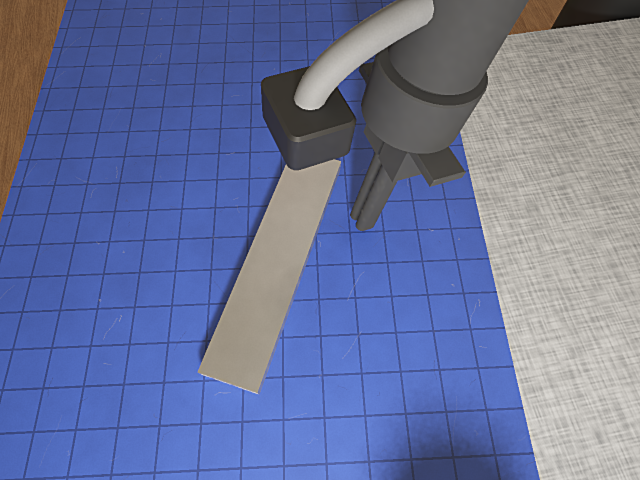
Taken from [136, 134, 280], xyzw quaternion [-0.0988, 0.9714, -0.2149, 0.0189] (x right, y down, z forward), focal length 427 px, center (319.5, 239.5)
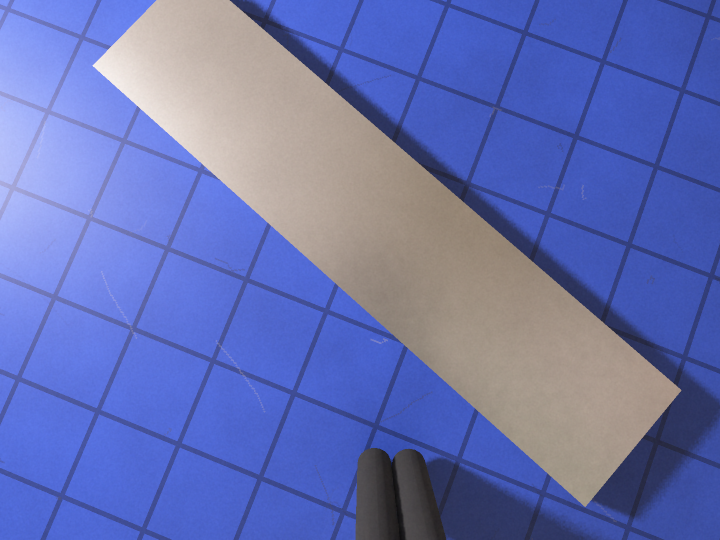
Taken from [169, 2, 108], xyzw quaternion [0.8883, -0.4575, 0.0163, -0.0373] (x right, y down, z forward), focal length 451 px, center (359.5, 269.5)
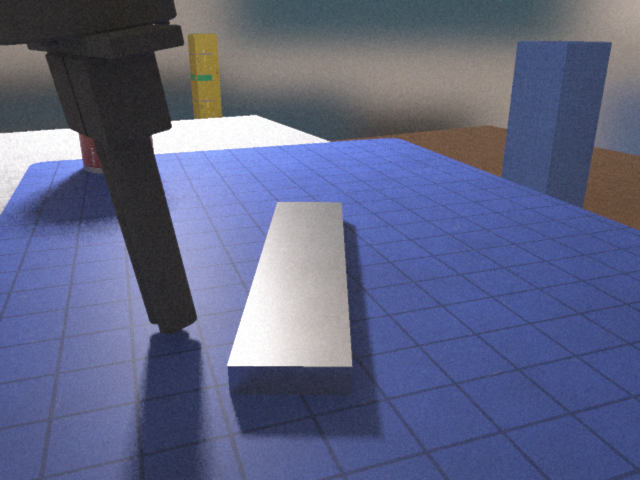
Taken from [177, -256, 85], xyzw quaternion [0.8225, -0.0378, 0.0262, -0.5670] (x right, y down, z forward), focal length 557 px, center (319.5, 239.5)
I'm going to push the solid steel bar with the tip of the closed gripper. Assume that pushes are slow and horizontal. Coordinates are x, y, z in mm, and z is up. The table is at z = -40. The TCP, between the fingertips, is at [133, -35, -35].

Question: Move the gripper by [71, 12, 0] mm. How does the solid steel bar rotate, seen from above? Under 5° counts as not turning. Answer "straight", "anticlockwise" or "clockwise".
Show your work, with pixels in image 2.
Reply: The push goes from [391, 474] to [489, 264].
In image 2, it goes mostly up.
The center of mass is at [376, 226].
The push's line passes right of the center of mass.
Pushing up, right of the center of mass, turns it counterclockwise.
Answer: anticlockwise

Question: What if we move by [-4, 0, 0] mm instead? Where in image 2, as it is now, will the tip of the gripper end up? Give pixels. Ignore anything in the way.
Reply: [384, 484]
